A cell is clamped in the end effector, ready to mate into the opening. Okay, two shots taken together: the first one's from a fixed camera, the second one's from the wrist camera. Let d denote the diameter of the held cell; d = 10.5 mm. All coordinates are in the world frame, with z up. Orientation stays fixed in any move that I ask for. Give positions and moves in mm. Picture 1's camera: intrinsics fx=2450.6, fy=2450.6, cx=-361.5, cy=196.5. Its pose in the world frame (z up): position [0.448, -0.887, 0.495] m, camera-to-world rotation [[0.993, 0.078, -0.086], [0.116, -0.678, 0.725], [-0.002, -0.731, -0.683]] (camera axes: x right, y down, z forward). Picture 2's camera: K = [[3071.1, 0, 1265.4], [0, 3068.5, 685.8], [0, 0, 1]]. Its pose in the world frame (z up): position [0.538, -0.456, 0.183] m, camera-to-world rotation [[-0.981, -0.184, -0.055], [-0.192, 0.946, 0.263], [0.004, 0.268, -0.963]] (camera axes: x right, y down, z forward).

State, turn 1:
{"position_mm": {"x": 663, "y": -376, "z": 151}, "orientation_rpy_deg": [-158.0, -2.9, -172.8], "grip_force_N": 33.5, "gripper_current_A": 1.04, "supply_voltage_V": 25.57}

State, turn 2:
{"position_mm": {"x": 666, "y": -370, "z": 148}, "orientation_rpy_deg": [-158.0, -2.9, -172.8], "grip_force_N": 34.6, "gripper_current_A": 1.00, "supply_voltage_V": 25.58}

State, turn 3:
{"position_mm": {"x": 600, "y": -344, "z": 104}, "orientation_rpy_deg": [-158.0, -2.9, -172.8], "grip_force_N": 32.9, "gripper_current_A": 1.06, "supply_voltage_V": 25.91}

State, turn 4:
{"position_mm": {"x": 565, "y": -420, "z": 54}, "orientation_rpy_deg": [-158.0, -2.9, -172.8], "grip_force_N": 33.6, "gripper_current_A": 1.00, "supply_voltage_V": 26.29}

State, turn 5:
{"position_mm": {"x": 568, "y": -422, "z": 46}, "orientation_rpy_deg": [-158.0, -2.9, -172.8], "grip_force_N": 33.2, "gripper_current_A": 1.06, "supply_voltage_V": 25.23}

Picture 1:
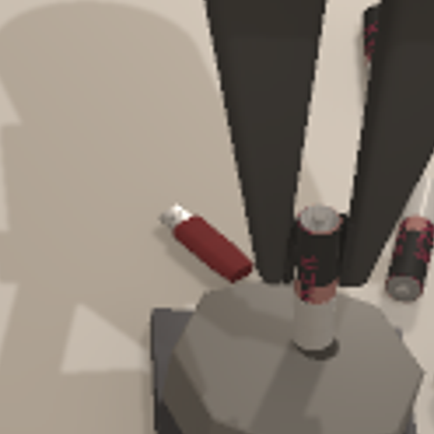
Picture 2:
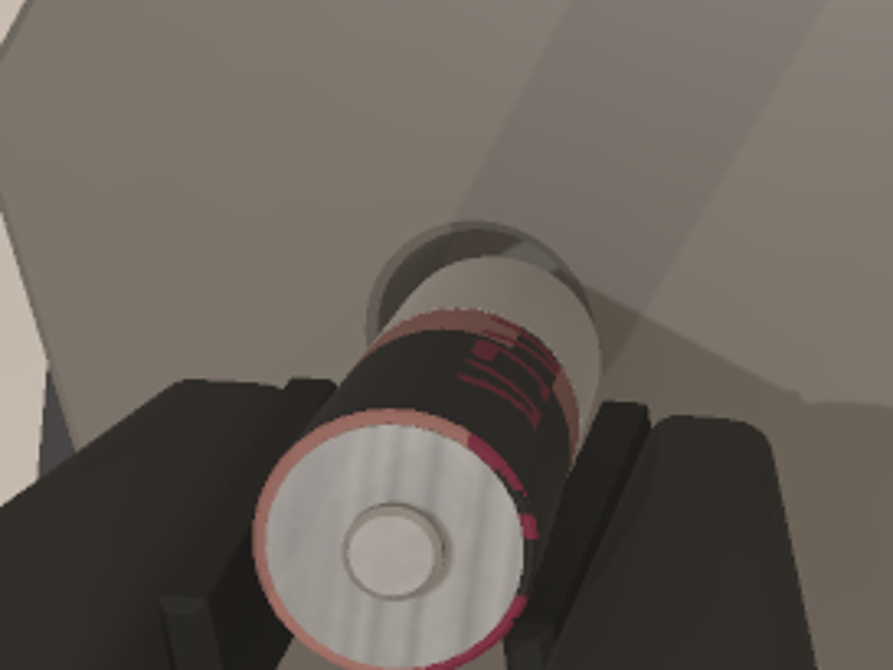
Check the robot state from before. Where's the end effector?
{"x": 568, "y": -422, "z": 46}
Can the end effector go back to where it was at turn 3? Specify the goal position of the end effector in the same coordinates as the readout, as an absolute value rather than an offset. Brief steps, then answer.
Now at {"x": 568, "y": -422, "z": 46}
Move by {"x": 32, "y": 78, "z": 58}
x: 568 + 32 = 600
y: -422 + 78 = -344
z: 46 + 58 = 104
Final answer: {"x": 600, "y": -344, "z": 104}
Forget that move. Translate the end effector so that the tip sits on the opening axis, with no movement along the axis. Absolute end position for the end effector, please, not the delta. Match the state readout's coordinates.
{"x": 569, "y": -423, "z": 46}
